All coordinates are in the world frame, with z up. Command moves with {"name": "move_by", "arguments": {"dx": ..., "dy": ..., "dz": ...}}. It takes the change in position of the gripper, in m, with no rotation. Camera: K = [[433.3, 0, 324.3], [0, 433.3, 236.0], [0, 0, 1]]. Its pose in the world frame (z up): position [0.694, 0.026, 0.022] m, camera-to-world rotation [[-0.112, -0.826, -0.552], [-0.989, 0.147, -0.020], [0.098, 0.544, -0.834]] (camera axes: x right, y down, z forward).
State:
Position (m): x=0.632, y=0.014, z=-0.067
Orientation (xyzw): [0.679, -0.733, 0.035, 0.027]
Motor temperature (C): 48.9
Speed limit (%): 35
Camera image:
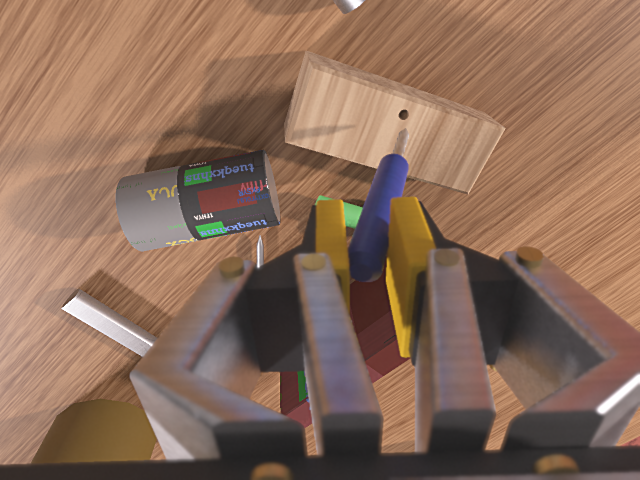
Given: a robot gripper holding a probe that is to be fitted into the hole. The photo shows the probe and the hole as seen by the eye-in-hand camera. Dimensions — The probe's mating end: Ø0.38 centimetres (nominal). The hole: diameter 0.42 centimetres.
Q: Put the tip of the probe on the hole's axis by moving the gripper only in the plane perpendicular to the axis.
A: {"name": "move_by", "arguments": {"dx": 0.002, "dy": -0.002, "dz": 0.000}}
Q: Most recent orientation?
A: [0.679, -0.733, 0.035, 0.027]
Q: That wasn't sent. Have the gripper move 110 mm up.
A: {"name": "move_by", "arguments": {"dx": 0.000, "dy": 0.000, "dz": 0.110}}
